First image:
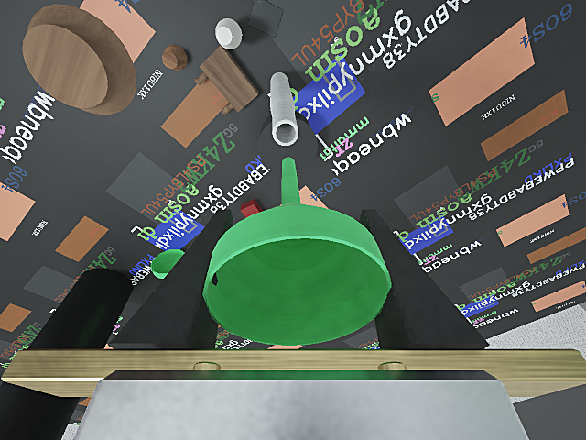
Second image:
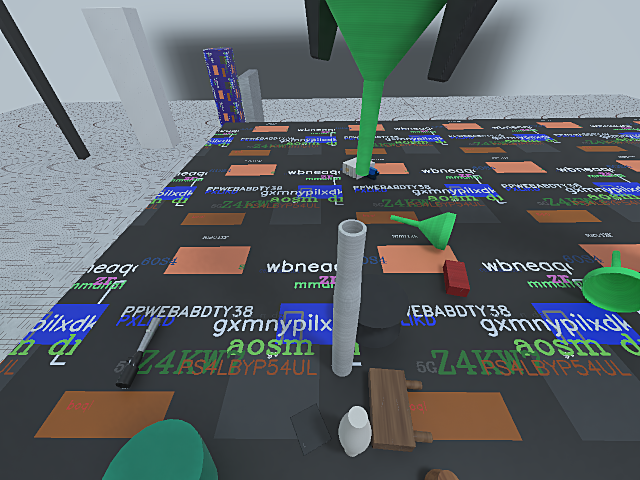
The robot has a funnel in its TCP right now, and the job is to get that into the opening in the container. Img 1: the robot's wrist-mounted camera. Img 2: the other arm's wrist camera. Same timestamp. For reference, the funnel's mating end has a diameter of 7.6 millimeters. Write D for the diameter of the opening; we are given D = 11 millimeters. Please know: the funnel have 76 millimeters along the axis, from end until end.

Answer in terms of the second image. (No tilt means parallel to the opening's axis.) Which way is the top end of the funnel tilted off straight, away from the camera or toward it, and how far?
Away from the camera, 2 degrees

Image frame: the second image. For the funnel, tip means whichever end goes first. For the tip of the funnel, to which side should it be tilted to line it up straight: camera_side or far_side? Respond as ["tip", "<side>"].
["tip", "far_side"]

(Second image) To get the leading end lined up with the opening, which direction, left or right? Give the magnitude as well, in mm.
Left, 2.4 mm

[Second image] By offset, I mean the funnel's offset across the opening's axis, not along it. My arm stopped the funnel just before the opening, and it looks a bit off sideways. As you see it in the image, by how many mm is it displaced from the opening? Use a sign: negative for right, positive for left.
-2.4 mm

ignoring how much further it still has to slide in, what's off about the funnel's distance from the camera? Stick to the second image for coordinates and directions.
it's too far
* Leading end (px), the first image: [288, 163]
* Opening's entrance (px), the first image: [285, 133]
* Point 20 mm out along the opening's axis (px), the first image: [287, 147]
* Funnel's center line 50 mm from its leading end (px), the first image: [293, 234]
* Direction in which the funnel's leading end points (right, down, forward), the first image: [-0.05, -0.64, 0.77]
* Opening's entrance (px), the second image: [352, 227]
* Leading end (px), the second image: [361, 173]
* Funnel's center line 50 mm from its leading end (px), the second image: [379, 36]
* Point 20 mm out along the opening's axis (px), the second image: [355, 192]
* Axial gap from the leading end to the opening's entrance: 28.2 mm
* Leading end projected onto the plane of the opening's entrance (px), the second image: [357, 223]
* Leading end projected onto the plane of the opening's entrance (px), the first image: [285, 141]

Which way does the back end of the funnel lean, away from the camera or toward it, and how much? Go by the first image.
Away from the camera, 3 degrees.

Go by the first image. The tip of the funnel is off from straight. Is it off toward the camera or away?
toward
